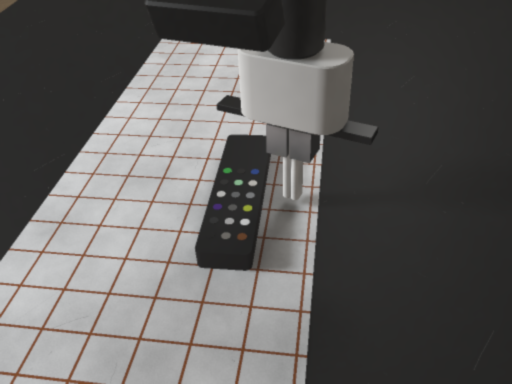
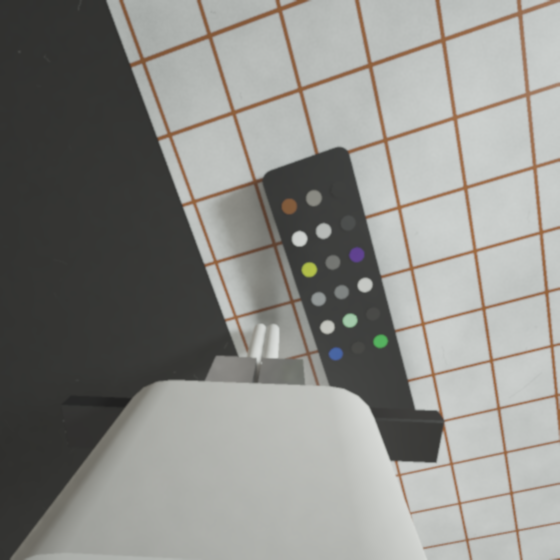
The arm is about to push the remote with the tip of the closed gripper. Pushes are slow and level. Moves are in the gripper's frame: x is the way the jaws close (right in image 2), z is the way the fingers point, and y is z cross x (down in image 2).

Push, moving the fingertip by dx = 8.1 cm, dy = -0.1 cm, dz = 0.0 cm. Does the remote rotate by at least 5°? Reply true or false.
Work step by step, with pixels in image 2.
The push goes from (266, 335) to (414, 338).
In image 2, it goes mostly right.
The center of mass is at (345, 307).
The push's line passes below the center of mass.
Pushing right, below the center of mass, turns it counterclockwise.
Answer: true

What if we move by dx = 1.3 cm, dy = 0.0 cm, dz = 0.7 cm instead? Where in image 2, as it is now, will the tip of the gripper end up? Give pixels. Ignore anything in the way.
(289, 330)

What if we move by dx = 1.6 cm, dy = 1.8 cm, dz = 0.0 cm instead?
(293, 365)
